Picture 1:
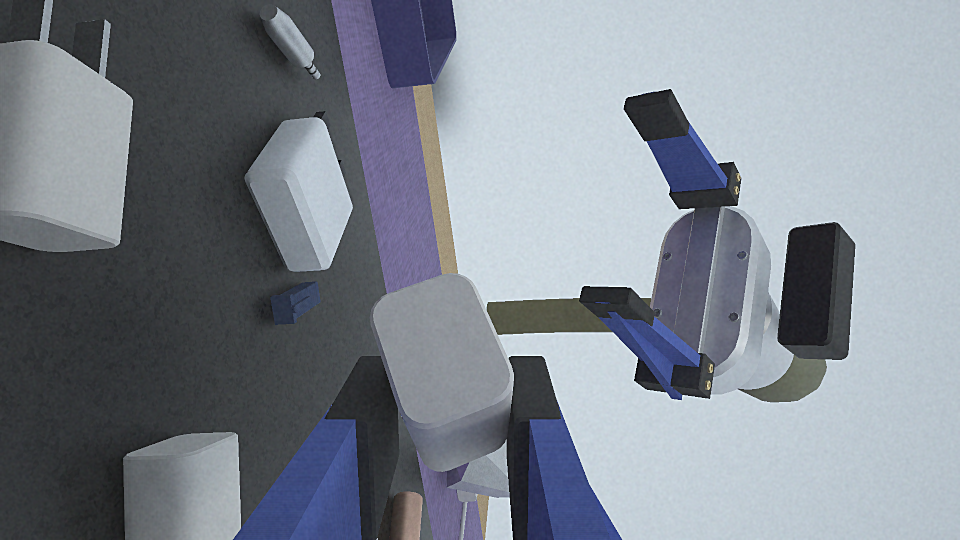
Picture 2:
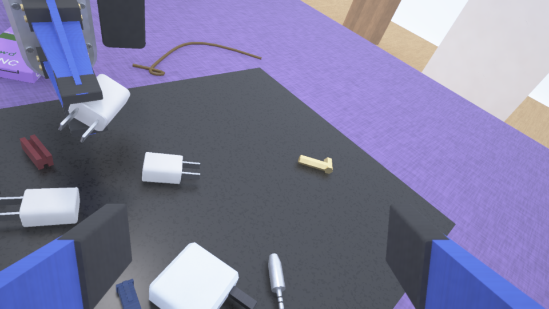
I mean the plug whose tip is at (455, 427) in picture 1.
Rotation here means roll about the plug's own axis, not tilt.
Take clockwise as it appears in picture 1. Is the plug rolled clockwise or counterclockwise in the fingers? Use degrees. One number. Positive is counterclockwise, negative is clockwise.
22
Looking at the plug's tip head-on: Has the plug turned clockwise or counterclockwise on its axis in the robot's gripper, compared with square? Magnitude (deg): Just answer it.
22° clockwise
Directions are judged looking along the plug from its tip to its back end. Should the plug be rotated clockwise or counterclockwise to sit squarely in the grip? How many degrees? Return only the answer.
22° counterclockwise
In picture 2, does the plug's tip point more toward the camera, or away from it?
Toward
